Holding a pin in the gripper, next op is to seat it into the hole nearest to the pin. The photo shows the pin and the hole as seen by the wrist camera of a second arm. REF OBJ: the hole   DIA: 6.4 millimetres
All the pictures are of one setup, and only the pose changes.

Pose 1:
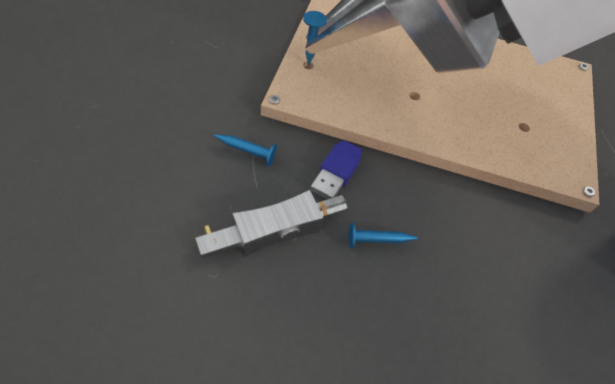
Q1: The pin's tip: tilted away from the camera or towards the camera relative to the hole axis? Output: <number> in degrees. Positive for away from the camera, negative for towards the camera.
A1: 0
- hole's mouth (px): (308, 65)
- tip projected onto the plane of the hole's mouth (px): (308, 65)

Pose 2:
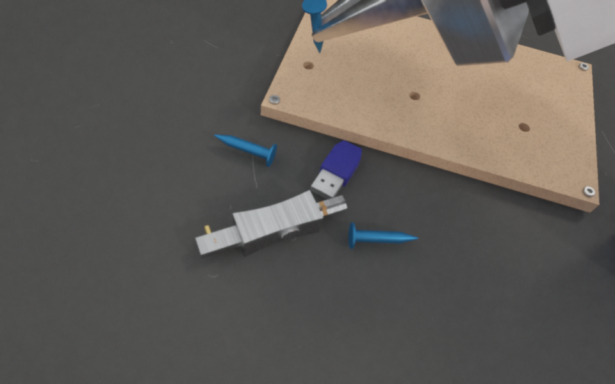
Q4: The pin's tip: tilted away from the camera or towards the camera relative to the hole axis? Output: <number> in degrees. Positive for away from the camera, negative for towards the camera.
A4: 4
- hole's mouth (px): (308, 65)
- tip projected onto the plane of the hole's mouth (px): (316, 70)

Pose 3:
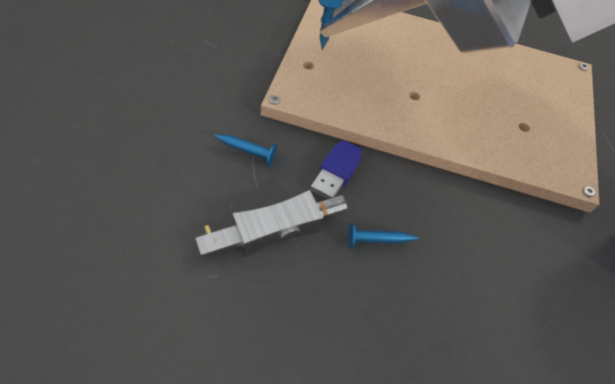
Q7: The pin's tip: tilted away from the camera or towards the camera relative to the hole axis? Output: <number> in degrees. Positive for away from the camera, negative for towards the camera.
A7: 0
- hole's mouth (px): (308, 65)
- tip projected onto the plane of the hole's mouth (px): (319, 66)

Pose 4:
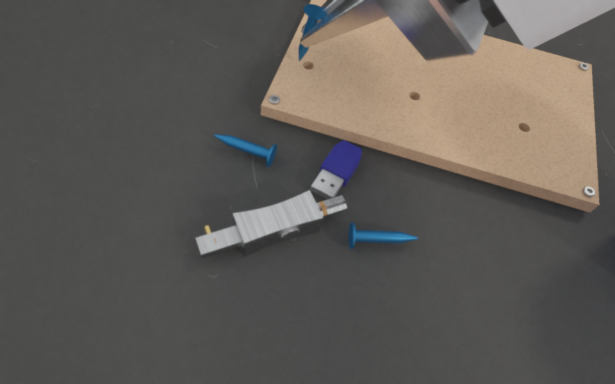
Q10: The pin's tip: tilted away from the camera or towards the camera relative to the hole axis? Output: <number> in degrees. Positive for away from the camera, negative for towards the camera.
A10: -7
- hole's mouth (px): (308, 65)
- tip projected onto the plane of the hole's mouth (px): (298, 64)

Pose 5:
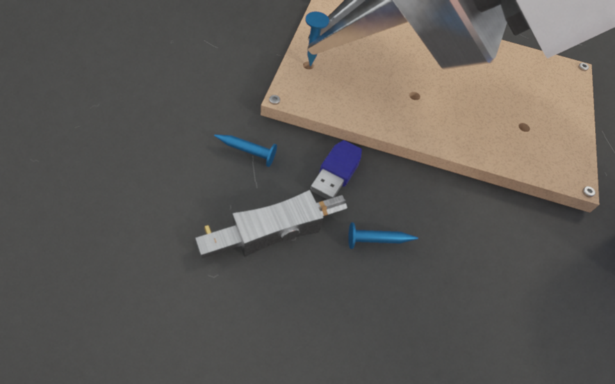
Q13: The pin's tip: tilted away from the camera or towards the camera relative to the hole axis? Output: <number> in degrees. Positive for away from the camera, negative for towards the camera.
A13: 1
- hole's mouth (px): (308, 65)
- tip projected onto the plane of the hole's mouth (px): (310, 68)

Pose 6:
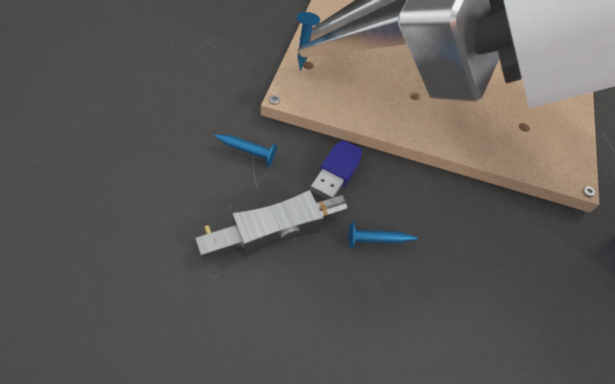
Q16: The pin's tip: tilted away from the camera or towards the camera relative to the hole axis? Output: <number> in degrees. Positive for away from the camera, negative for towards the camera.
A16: -10
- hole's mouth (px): (308, 65)
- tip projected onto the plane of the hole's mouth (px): (300, 71)

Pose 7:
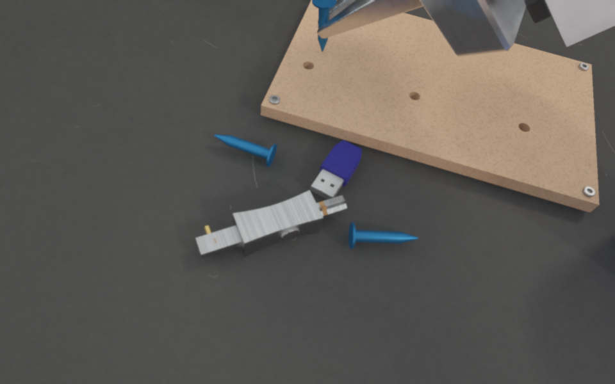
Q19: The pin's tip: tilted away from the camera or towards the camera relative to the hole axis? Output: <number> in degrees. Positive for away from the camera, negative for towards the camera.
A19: -1
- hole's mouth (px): (308, 65)
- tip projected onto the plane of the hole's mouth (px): (319, 66)
